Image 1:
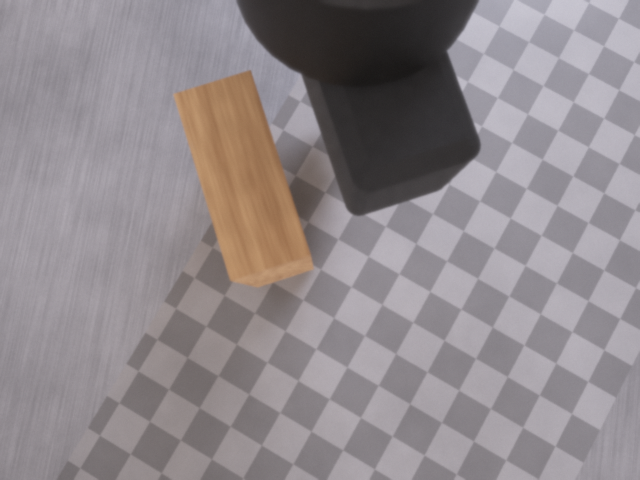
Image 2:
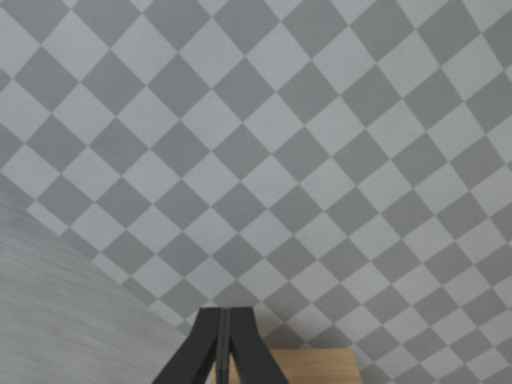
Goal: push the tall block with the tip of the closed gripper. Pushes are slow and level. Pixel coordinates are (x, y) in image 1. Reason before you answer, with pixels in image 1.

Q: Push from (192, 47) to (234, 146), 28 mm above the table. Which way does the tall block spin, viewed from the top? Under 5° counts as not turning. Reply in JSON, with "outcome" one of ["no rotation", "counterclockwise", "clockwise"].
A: Center of mass: (254, 195)
The line of the push goes through the center of mass.
That leaves almost no lever to turn it.
Answer: {"outcome": "no rotation"}
